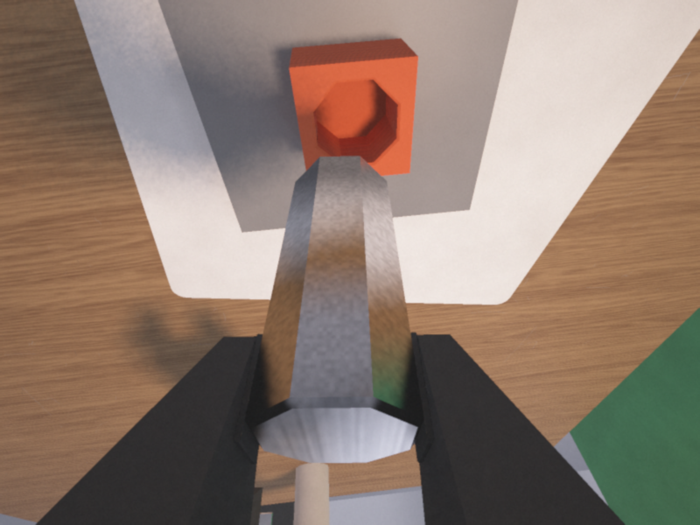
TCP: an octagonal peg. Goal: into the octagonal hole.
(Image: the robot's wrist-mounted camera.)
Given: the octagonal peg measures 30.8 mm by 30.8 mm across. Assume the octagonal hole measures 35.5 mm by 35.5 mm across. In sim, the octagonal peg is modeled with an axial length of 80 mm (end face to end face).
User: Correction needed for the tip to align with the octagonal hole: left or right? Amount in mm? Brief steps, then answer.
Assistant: Tip at [341, 195], octagonal hole at [356, 126]
Gap along the axis ≈ 42.2 mm
Pushed straight in, it lands at [335, 143]
Its miss has a component of 24.3 px left
Scale that way ≈ 2.3 px/mm
Offset = 24.3 / 2.3 = 10.6 mm
So: 10.6 mm right
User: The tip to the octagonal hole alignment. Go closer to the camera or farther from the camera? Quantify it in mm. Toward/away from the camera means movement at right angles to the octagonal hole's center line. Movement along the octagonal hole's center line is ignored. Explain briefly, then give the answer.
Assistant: Tip at [341, 195], octagonal hole at [356, 126]
Gap along the axis ≈ 42.2 mm
Pushed straight in, it lands at [335, 143]
Its miss has a component of 12.0 px farther from the camera
Scale that way ≈ 2.25 px/mm
Offset = 12.0 / 2.25 = 5.3 mm
So: 5.3 mm closer
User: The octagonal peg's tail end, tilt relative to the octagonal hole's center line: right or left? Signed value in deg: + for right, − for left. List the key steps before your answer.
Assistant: Tip at [341, 195]
50 mm back along its center line: [338, 309]
If it were straight, that would be at [355, 307]
The difference has a component of 16.8 px left
At about 4.07 px/mm, that's 16.8 / 4.07 = 4.1 mm
Its tail end leans asin(4.1 / 50) = 5° that way, so its tip points right
So: -5
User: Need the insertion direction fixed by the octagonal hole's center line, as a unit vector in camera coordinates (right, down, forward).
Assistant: [-0.09, -0.69, 0.72]
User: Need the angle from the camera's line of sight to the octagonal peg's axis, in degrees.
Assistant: 33
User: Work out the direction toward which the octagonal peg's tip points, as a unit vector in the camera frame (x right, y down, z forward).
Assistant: [0.00, -0.70, 0.71]
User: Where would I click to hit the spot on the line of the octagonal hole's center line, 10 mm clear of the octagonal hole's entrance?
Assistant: [359, 136]
